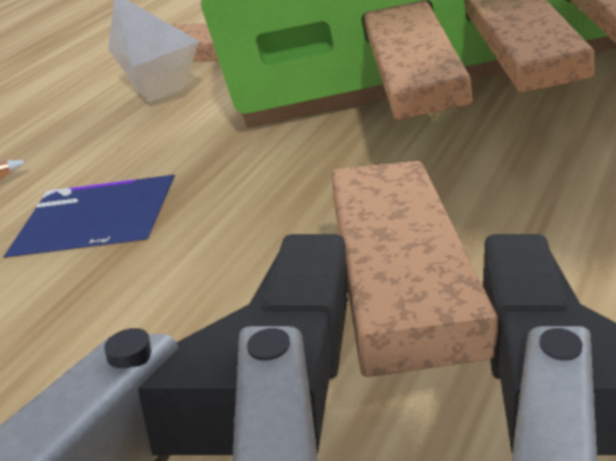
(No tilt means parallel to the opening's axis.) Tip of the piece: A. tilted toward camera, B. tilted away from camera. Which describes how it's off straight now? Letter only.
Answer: B

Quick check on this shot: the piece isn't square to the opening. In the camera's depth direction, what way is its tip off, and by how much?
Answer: Away from the camera, 12°

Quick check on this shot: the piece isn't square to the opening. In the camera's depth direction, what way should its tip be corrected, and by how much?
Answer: Toward the camera, 12°

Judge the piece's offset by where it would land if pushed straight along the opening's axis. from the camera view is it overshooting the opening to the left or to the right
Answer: to the right

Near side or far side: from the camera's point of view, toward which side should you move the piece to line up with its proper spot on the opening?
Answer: Near side

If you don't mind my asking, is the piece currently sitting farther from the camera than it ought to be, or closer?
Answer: farther

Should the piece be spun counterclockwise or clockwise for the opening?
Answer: Counterclockwise

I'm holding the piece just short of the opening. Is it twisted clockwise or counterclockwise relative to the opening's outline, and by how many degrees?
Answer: Clockwise, 8 degrees.
